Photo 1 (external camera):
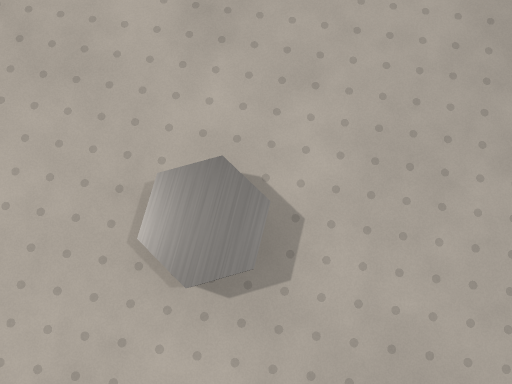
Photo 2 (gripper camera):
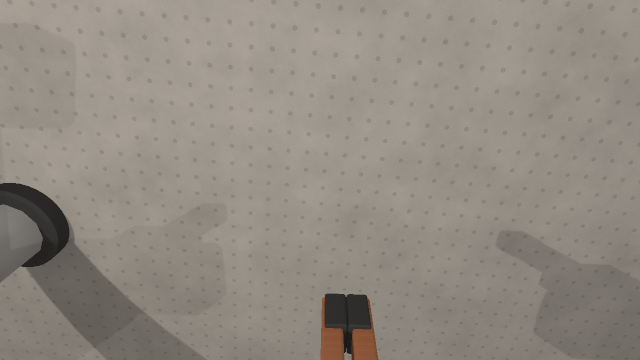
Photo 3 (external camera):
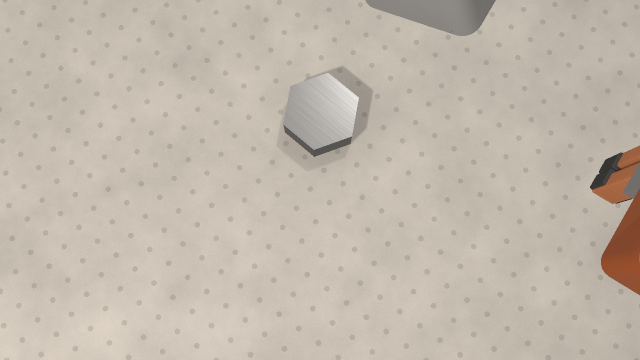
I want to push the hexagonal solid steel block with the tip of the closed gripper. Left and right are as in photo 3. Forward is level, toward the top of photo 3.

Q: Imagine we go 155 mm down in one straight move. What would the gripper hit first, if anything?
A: Nothing
